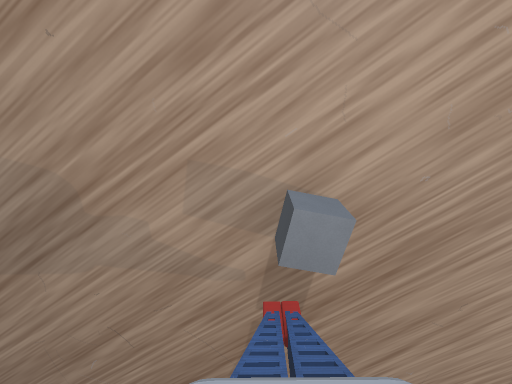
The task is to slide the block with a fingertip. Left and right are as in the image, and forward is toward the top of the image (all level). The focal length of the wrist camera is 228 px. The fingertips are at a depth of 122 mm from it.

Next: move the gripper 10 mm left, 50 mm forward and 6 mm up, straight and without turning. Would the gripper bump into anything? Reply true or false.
true

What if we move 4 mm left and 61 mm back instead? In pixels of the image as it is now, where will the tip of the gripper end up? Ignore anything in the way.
[269, 381]

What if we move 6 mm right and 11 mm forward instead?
[292, 290]
